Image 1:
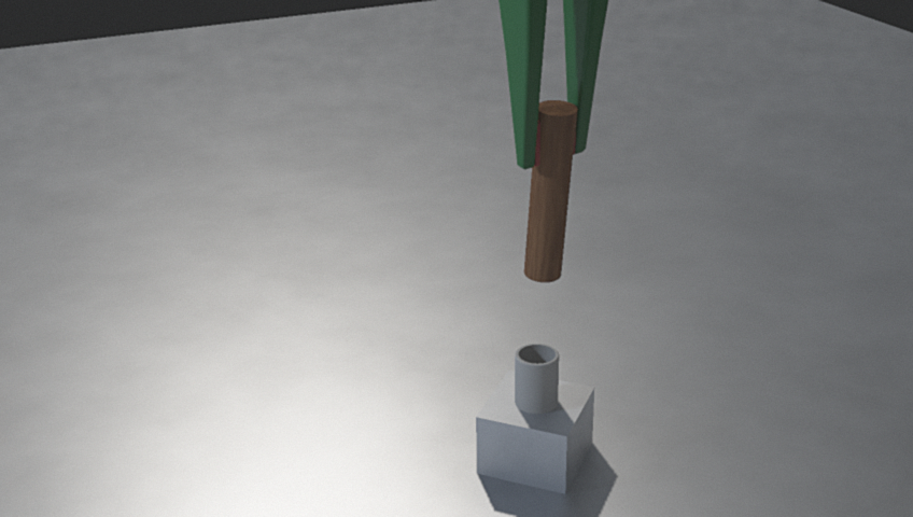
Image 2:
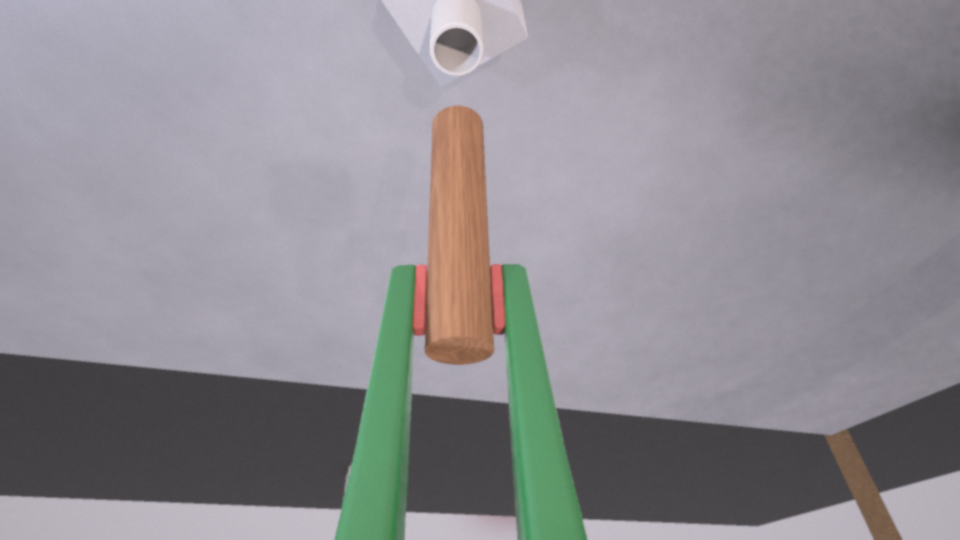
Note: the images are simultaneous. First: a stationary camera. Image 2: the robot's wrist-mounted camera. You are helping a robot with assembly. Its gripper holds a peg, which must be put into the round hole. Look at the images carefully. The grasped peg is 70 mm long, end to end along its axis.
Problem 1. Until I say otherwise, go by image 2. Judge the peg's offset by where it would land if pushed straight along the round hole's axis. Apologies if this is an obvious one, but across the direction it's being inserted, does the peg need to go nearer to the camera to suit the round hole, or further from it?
nearer
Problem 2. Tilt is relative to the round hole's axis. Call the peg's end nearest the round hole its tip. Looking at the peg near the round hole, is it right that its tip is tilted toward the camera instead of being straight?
Yes
